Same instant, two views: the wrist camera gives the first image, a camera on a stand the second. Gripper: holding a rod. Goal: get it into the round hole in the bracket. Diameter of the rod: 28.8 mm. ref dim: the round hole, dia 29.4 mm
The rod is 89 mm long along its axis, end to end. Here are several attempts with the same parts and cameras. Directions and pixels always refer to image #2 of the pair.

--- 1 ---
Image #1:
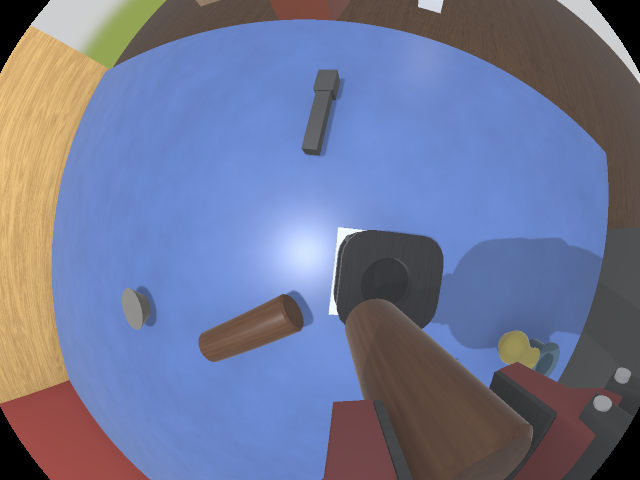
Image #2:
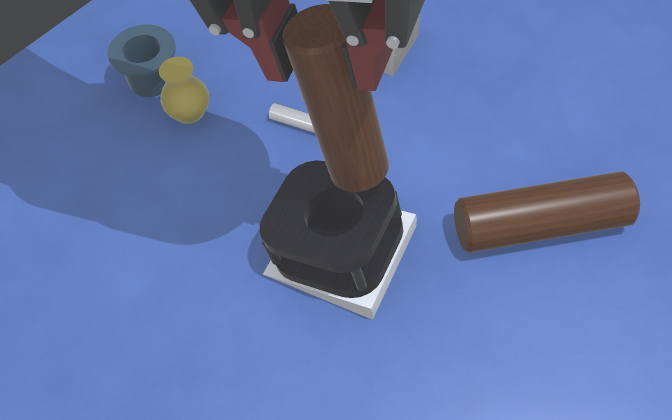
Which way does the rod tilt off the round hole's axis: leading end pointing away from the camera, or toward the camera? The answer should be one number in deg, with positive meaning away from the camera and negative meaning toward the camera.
0

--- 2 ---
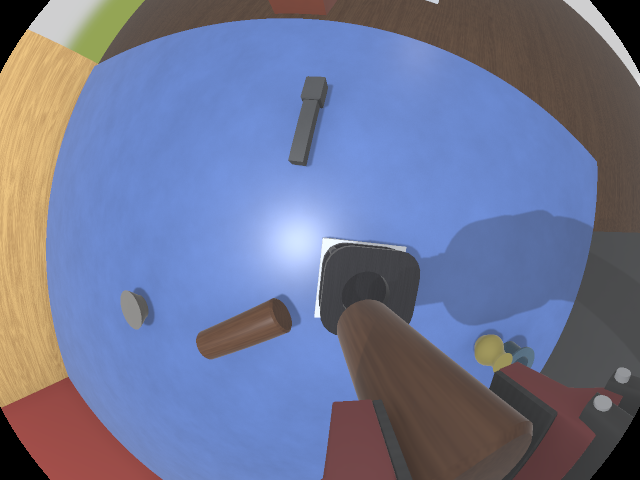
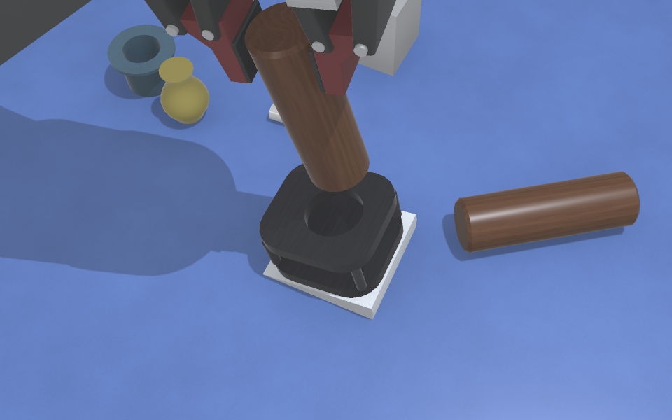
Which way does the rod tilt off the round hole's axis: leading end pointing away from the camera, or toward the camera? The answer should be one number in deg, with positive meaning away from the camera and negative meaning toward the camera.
3

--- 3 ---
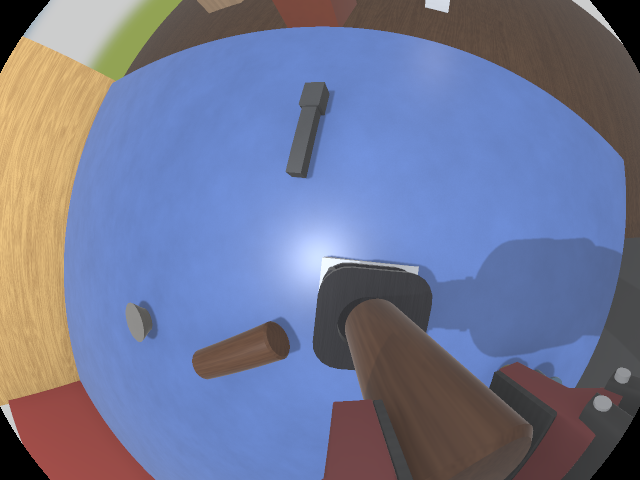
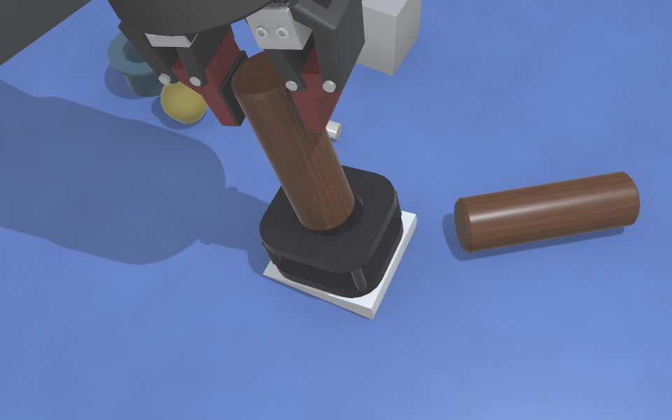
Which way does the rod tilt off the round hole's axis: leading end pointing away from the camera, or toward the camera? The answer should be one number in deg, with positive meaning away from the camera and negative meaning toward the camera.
-3

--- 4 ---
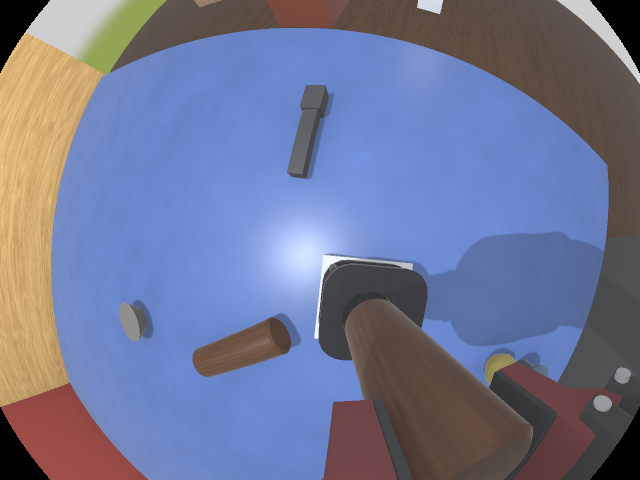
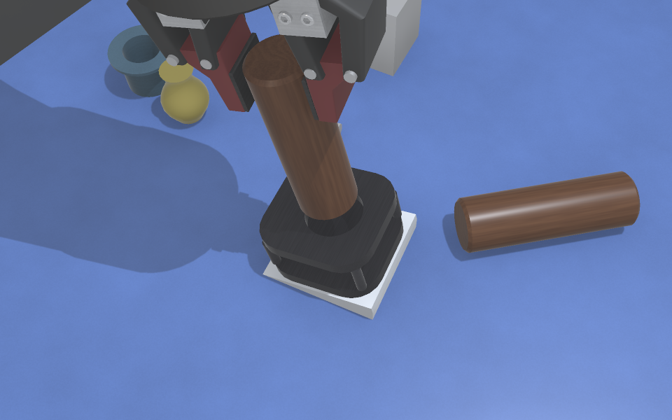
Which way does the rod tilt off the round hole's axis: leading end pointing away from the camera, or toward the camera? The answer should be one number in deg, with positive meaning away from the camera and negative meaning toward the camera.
0
